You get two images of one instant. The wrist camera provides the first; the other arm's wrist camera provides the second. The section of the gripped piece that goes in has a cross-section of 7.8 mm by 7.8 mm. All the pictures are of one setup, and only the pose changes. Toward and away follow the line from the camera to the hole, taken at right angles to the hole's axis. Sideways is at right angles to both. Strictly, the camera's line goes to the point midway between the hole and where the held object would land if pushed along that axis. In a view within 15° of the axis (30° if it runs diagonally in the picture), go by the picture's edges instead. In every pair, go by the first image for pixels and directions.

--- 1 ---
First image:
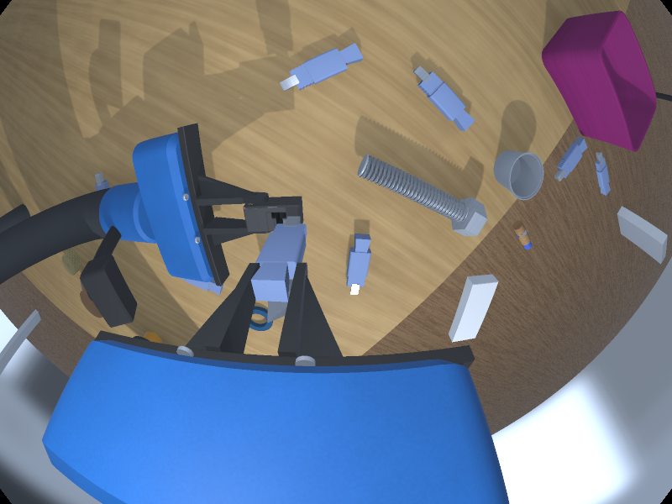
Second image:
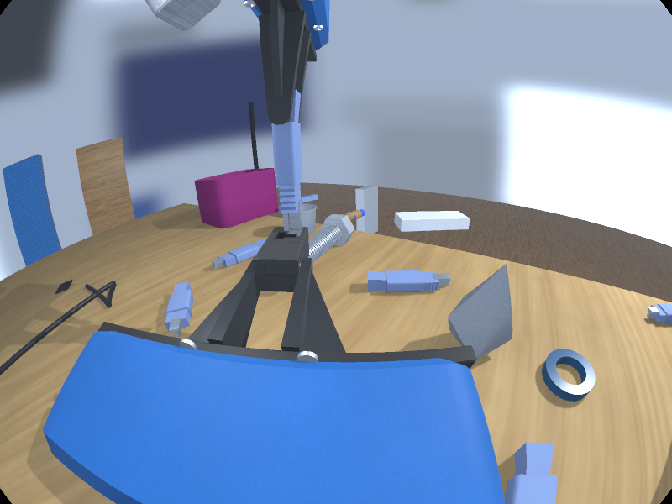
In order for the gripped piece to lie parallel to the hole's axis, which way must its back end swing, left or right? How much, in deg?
2° right
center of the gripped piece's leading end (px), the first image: [294, 221]
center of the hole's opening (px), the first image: [279, 219]
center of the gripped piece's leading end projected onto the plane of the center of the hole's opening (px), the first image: [294, 221]
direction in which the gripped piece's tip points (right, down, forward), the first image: [0.02, -0.53, 0.85]

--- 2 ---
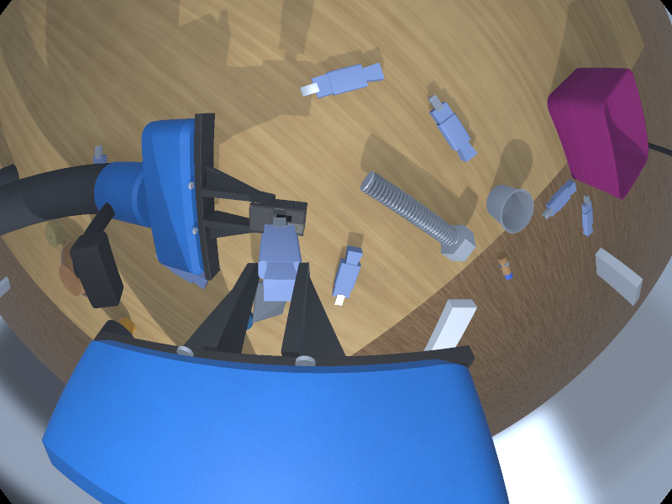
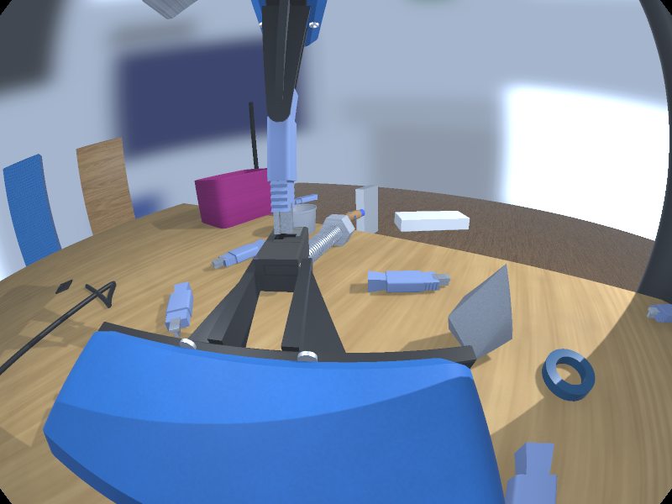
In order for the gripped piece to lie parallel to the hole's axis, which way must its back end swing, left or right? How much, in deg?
9° left
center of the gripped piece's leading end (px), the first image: [279, 223]
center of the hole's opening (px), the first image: [283, 221]
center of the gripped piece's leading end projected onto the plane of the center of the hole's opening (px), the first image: [279, 221]
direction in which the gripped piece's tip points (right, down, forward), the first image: [-0.20, -0.51, 0.83]

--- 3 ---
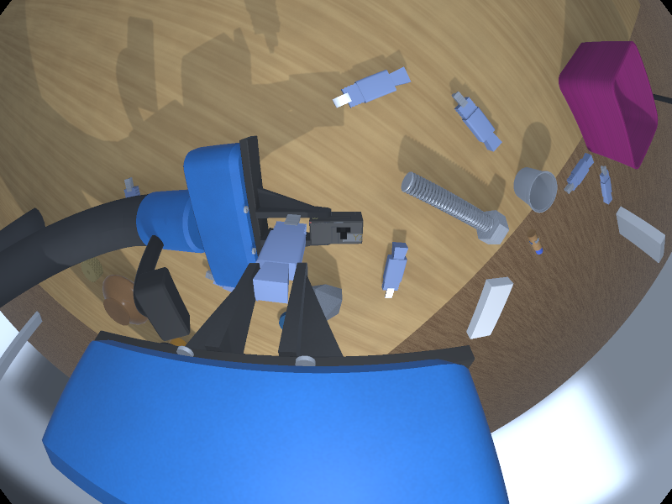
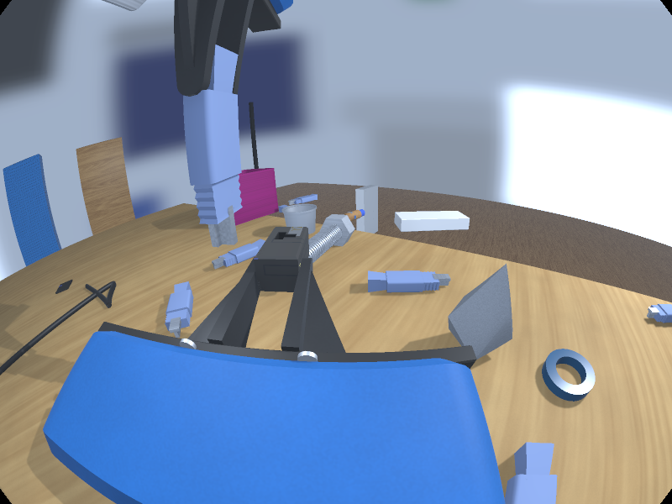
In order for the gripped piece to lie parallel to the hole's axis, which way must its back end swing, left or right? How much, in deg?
2° right
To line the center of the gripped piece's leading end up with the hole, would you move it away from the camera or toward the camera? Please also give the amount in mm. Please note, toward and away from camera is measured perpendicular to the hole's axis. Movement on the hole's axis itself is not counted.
12 mm away
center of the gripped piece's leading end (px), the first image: [294, 220]
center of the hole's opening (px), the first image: [343, 233]
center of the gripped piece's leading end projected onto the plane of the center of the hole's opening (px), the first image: [295, 213]
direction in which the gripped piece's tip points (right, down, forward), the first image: [0.01, -0.55, 0.83]

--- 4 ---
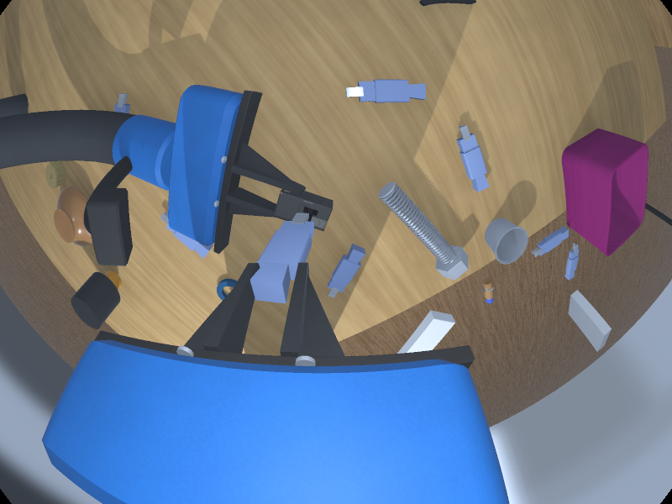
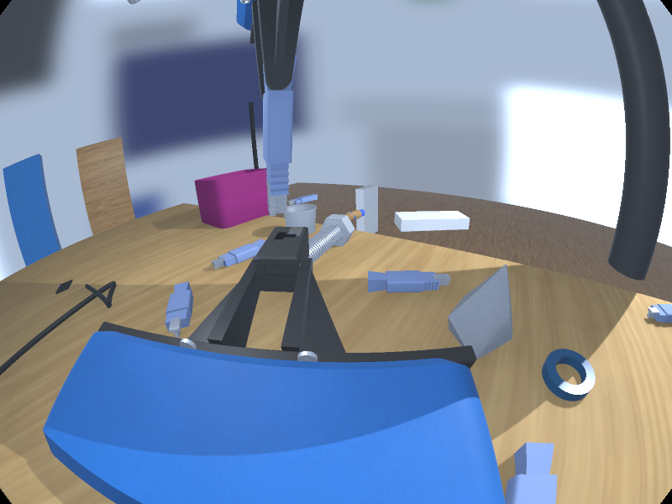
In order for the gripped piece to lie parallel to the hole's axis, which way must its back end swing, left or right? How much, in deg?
6° right
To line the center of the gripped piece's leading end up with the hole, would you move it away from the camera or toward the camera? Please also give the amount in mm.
2 mm away
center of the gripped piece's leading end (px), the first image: [303, 218]
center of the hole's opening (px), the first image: [309, 214]
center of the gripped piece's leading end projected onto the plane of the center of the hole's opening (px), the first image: [305, 210]
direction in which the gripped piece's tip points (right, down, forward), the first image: [0.12, -0.56, 0.82]

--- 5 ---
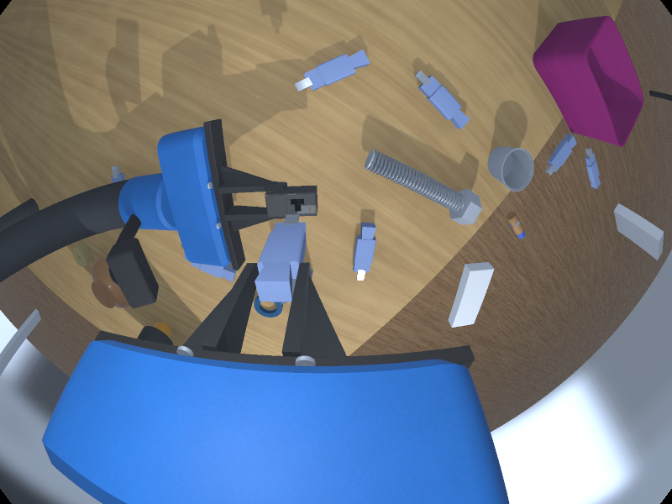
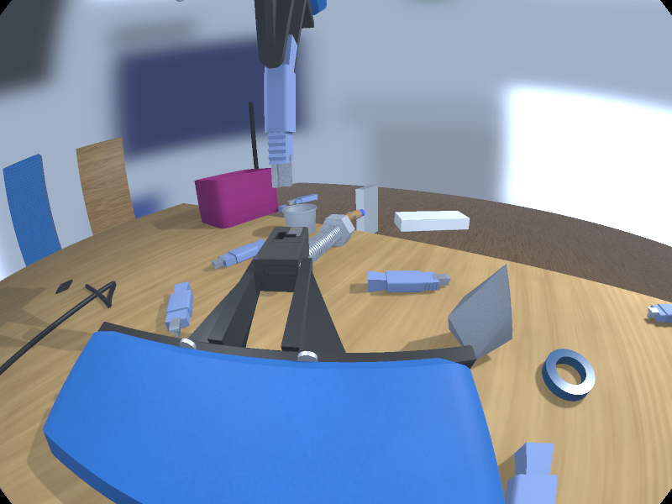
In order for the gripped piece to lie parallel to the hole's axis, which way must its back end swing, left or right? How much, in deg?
0°
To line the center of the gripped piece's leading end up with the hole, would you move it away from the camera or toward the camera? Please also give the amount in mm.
0 mm
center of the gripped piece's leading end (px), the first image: [293, 219]
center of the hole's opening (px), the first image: [297, 205]
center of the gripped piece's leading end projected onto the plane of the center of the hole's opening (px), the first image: [297, 205]
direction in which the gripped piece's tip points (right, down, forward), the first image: [-0.02, -0.55, 0.83]
